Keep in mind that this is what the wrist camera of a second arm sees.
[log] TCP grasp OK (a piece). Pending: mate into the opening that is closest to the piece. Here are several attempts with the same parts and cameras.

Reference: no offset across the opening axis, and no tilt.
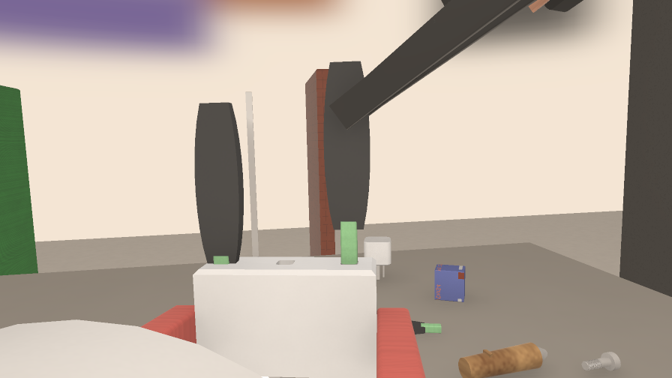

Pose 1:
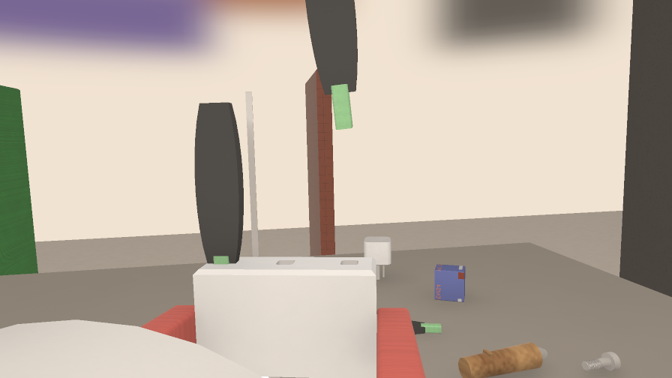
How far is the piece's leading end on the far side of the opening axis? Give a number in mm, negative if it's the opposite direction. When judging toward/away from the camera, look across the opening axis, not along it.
1.8

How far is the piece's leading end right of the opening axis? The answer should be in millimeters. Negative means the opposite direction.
-0.9
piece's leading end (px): [344, 128]
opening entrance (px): [349, 262]

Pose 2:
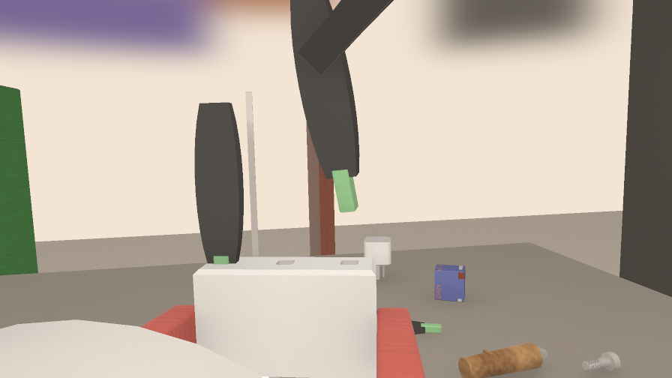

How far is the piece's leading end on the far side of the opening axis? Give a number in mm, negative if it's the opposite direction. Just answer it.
-2.3

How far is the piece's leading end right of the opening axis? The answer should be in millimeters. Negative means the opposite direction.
0.3
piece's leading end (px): [349, 209]
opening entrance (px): [349, 262]

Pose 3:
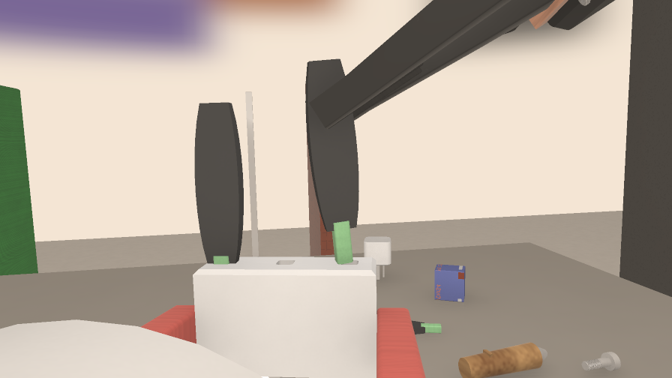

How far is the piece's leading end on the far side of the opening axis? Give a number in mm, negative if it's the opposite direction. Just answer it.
0.2

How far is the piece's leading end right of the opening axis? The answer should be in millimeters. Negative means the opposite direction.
-2.1
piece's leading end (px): [344, 261]
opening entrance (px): [349, 262]

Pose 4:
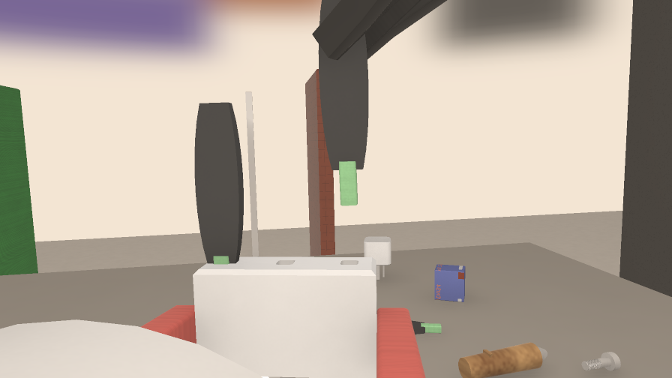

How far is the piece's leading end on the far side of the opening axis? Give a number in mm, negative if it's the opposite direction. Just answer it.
-3.9

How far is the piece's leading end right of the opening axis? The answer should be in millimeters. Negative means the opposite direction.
0.3
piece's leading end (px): [349, 203]
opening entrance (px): [349, 262]

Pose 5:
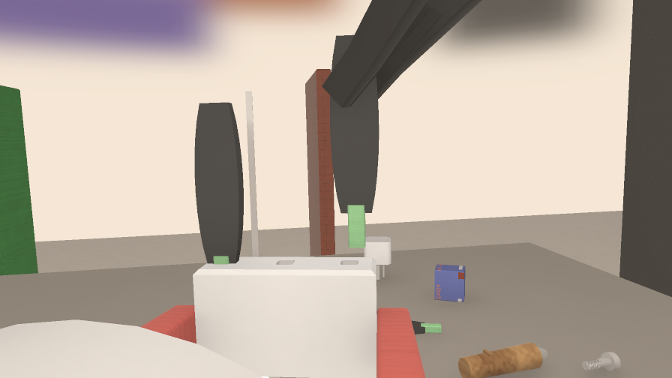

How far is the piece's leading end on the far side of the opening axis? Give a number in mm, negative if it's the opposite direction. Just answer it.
-3.3

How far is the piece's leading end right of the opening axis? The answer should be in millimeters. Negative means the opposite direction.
3.0
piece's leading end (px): [357, 245]
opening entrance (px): [349, 262]

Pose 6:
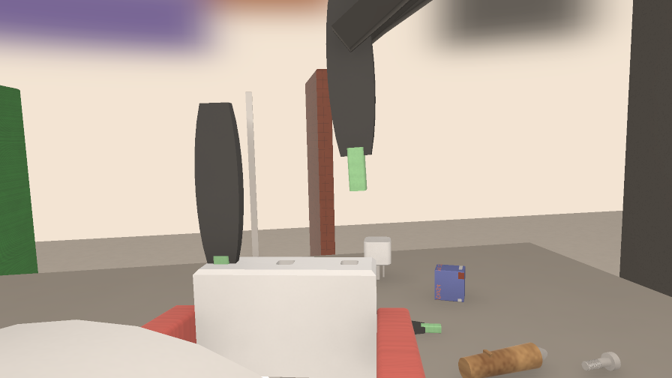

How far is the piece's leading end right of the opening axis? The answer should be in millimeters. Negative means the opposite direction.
3.8
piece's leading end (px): [358, 190]
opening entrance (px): [349, 262]

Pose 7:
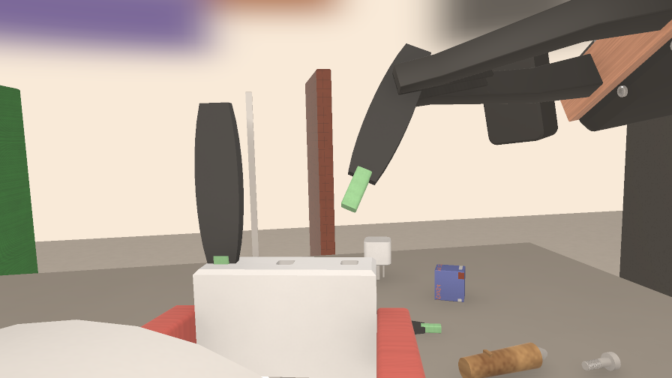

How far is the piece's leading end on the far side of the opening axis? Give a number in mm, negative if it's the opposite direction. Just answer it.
0.1

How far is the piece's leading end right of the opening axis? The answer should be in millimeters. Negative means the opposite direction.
-0.1
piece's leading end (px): [348, 208]
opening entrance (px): [349, 262]
